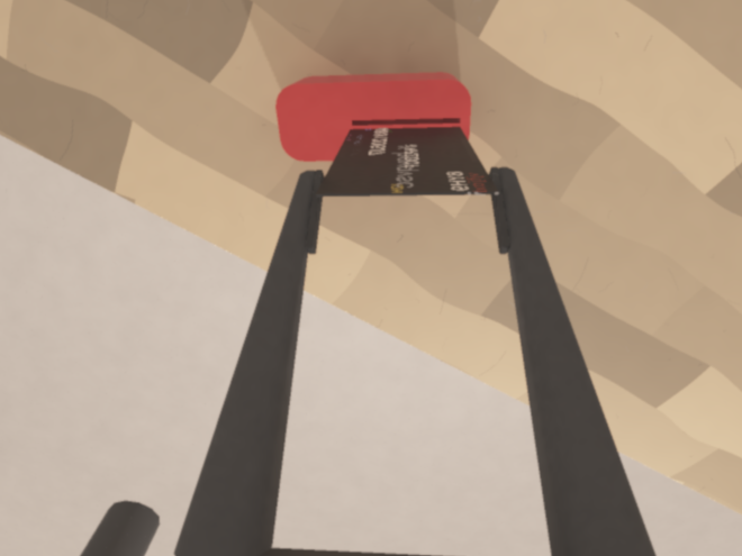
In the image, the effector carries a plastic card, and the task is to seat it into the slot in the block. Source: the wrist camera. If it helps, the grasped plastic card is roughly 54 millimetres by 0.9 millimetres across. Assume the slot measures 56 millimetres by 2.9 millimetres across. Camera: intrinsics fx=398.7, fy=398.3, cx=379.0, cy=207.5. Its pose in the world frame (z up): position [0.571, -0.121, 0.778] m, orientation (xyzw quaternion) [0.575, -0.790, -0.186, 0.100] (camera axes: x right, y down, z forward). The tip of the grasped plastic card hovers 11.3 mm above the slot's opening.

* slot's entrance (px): (405, 121)
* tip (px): (404, 128)
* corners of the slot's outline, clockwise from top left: (351, 120), (460, 117), (460, 123), (351, 125)
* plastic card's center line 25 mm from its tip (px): (404, 141)
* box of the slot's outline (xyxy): [351, 117, 460, 125]
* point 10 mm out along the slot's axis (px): (405, 126)
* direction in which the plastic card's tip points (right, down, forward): [0.05, -0.41, 0.91]
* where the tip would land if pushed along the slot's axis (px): (404, 123)
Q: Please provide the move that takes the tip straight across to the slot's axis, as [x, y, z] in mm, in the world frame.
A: [0.7, -0.7, 0.0]
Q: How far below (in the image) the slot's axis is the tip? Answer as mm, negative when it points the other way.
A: 1
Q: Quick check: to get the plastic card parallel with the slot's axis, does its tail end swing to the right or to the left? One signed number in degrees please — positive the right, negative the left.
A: 0
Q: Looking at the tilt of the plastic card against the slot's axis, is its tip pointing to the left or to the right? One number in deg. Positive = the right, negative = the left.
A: 0
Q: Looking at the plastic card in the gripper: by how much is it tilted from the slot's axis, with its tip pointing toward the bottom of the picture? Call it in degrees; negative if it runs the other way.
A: 0
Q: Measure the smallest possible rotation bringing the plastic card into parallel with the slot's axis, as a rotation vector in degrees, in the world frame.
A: [0, 0, 0]
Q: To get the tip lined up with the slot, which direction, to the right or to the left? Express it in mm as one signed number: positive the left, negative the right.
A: 0
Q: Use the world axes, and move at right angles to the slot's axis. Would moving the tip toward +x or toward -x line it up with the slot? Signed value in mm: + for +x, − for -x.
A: 1
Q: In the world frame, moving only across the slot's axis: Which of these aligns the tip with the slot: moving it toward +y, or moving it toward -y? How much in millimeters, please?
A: -y, 1 mm
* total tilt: 0°
